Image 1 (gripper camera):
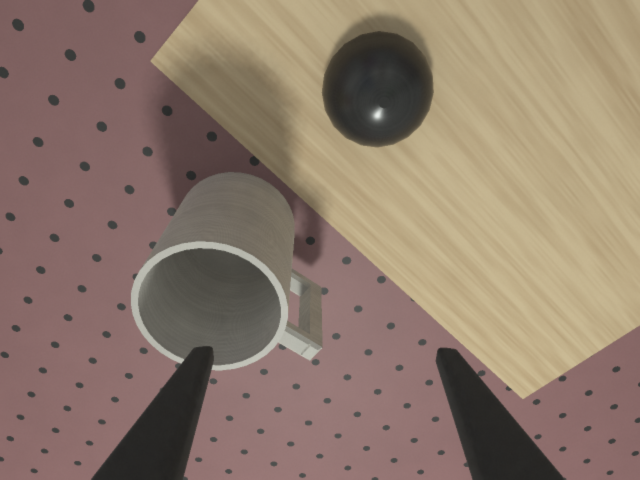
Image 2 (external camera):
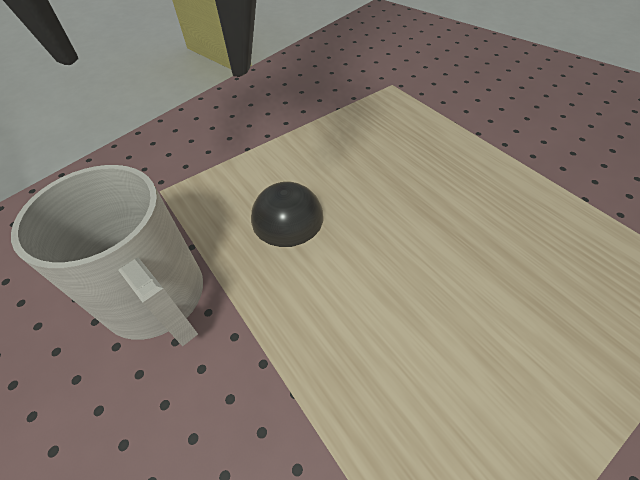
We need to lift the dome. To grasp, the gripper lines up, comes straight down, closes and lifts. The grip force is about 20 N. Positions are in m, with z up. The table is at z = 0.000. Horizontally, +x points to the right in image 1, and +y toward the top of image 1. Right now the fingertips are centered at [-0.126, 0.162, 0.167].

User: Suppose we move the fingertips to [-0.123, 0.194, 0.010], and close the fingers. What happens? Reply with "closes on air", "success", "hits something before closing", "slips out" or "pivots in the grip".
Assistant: hits something before closing

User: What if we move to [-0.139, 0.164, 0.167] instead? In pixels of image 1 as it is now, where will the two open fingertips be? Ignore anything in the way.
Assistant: [174, 348] and [399, 349]
